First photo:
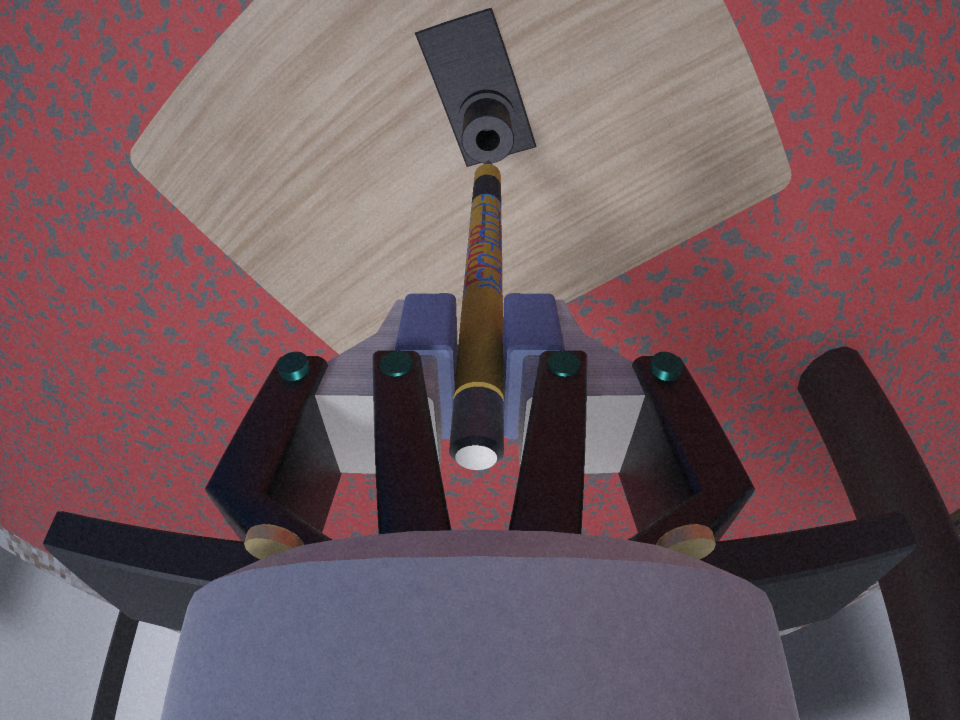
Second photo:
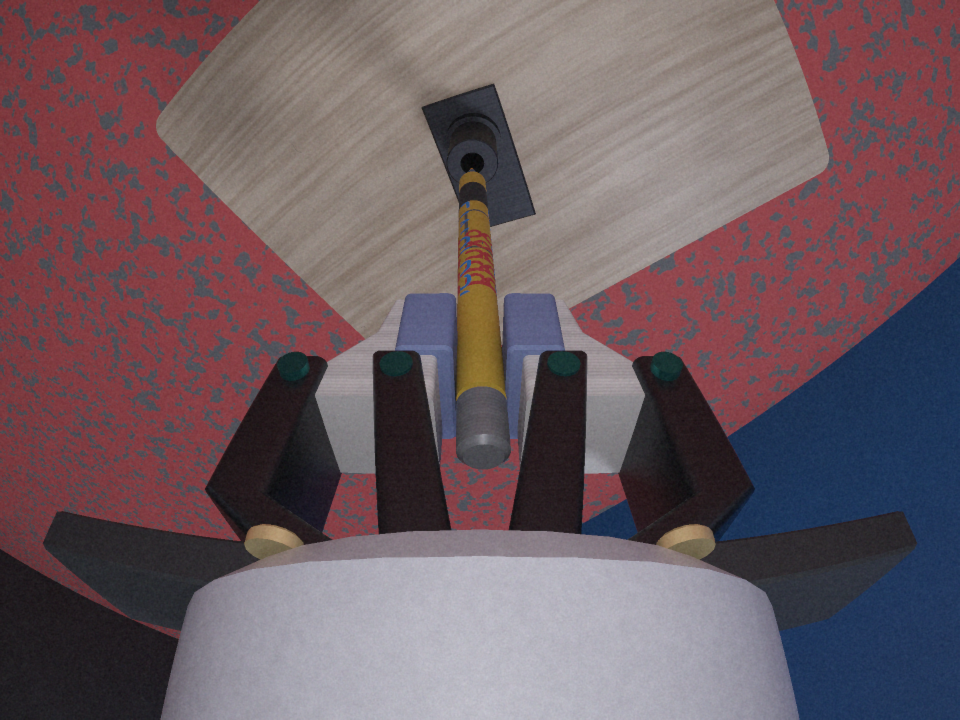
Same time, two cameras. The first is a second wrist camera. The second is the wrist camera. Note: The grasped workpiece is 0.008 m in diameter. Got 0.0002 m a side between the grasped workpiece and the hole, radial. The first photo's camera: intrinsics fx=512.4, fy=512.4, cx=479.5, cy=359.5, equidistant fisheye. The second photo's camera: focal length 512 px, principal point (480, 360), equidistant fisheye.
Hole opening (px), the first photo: (487, 140)
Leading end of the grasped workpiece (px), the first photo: (488, 161)
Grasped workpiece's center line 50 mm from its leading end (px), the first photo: (485, 233)
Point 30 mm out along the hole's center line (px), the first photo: (489, 171)
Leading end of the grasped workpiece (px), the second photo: (471, 169)
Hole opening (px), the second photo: (472, 163)
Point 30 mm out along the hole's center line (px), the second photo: (471, 195)
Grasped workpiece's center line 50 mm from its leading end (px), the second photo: (474, 239)
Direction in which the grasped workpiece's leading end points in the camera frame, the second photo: [-0.03, -0.66, 0.75]
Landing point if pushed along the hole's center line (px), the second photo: (472, 156)
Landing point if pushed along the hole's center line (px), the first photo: (487, 147)
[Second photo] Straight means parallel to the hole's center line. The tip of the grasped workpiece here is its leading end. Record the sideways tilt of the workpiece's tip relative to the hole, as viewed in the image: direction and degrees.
Left, 1.6°
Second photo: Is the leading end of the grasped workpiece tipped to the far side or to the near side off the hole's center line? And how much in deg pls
Near side, 0.1°
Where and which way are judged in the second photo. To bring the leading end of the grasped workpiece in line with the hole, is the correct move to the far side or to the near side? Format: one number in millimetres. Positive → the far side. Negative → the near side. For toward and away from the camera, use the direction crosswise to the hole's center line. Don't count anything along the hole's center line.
2.7
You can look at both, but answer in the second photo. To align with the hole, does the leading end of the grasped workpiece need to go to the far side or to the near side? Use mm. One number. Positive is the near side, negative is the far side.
-2.7
